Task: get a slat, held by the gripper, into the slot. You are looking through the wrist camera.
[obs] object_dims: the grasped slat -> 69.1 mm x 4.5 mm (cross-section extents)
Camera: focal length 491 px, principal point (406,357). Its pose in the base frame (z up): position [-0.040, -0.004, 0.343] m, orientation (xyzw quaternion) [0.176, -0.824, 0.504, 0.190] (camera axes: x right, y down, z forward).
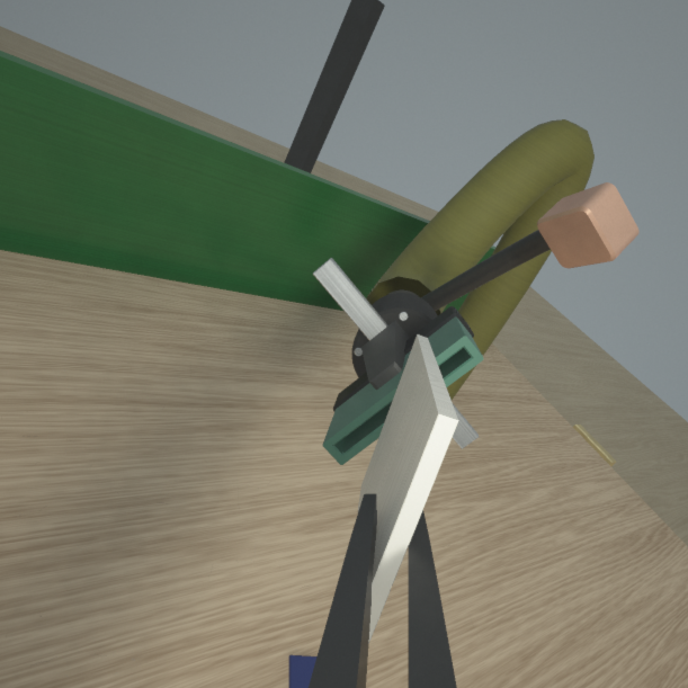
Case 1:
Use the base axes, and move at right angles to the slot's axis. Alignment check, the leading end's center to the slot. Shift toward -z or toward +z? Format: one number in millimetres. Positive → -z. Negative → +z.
-4
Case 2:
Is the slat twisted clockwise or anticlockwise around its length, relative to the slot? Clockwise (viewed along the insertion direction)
anticlockwise
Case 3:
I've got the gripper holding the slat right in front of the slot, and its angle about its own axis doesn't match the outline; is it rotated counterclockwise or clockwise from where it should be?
It's rotated 31° counterclockwise from where it should be.
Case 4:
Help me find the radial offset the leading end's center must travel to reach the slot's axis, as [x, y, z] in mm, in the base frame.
[-1.3, -0.8, 3.9]
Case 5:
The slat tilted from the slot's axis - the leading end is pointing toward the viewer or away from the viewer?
away
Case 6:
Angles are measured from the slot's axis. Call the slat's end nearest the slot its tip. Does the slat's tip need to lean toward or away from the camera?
It needs to lean toward the camera.
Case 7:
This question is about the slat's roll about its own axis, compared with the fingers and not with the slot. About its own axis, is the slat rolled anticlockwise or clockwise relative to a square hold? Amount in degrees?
clockwise, 20 deg
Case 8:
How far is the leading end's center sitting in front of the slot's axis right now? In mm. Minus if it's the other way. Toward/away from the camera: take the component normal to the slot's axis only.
-3
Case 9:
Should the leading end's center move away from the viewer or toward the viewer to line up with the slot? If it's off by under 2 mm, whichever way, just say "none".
toward
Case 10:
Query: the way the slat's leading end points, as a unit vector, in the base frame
[-0.01, -0.97, -0.26]
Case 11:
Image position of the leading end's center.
(393,413)
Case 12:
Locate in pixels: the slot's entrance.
(401,403)
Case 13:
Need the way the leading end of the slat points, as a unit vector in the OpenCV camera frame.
[-0.02, -0.21, 0.98]
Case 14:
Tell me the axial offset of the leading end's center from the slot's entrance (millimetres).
5 mm
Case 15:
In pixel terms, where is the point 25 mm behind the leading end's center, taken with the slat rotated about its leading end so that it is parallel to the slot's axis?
(391,440)
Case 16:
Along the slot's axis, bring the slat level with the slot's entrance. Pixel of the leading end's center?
(393,409)
